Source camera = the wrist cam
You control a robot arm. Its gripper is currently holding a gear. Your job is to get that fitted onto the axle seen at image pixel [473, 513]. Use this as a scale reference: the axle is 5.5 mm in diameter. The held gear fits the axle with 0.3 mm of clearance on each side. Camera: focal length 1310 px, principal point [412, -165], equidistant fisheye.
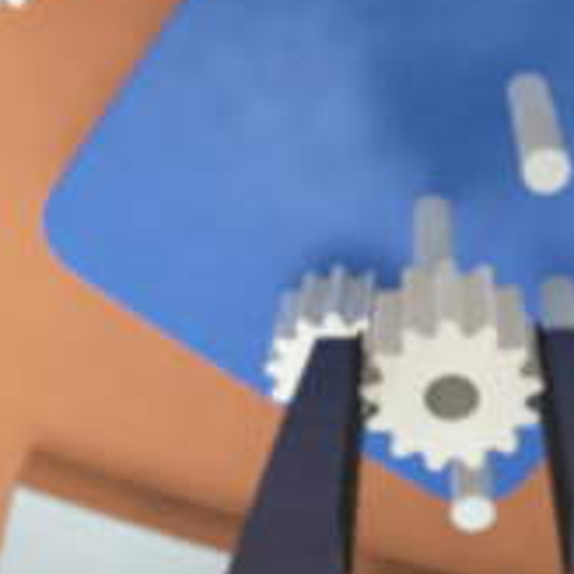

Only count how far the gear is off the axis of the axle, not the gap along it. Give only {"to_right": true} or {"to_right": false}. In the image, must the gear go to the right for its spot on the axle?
{"to_right": true}
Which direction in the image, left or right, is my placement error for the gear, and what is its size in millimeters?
Left, 2 mm
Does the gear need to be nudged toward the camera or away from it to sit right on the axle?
Away from it
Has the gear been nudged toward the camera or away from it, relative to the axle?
Toward it
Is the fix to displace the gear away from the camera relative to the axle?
Yes
